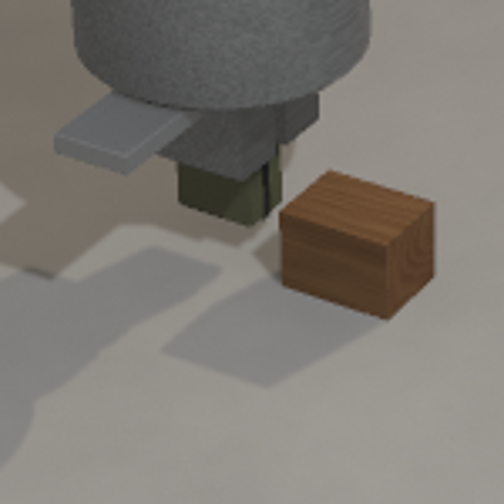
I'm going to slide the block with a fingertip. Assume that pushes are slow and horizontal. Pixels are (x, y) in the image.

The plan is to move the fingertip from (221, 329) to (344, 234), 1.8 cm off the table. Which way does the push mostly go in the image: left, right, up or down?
right

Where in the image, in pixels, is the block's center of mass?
(357, 244)

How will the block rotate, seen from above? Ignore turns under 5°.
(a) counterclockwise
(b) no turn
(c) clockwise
b
